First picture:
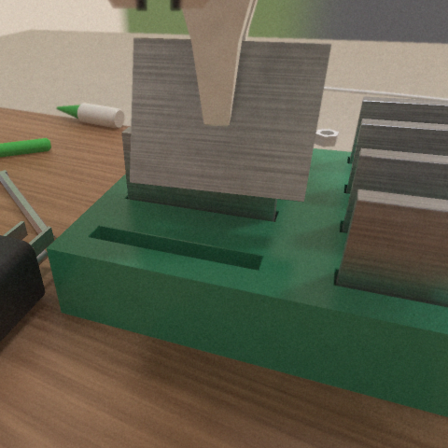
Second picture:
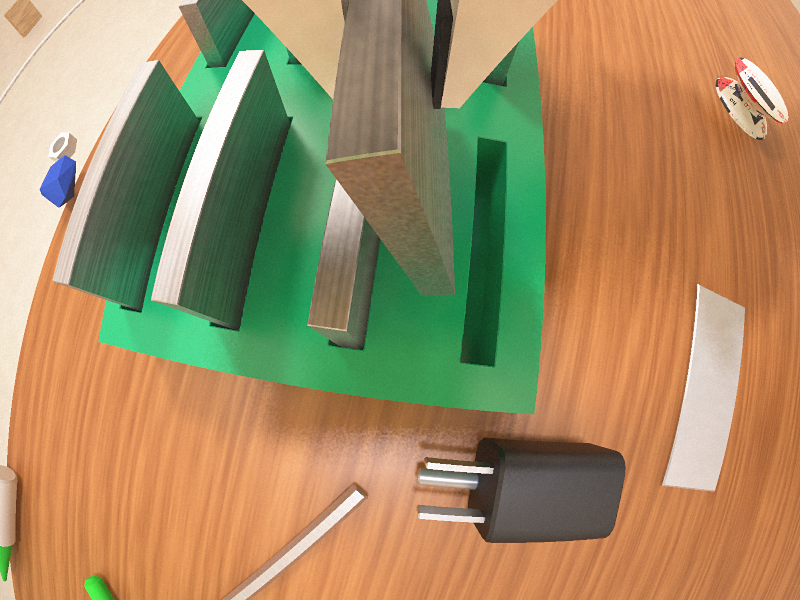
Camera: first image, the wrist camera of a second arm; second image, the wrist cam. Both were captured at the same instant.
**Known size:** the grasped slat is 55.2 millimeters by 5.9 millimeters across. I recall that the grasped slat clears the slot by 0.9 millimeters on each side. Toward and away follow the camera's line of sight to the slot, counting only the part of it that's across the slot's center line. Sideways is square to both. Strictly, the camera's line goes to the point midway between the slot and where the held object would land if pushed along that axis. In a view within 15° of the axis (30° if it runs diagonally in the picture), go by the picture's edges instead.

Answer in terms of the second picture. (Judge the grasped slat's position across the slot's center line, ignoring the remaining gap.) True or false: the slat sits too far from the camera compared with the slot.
True
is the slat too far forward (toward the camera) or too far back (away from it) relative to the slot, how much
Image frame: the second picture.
too far back, 5 mm
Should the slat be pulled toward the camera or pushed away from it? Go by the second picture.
pulled
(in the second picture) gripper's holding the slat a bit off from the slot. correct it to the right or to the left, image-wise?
to the right
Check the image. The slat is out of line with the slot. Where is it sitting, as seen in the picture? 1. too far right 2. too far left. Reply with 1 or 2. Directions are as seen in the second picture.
2
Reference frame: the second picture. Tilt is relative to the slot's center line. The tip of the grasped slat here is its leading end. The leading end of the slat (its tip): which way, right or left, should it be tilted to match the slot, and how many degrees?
Left, 14°
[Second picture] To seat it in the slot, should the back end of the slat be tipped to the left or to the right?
right
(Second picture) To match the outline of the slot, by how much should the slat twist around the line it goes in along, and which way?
Clockwise, 7°.
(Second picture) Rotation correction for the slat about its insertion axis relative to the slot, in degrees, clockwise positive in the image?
+7
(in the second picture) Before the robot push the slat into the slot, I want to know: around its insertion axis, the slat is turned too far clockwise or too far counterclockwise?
Too far counterclockwise
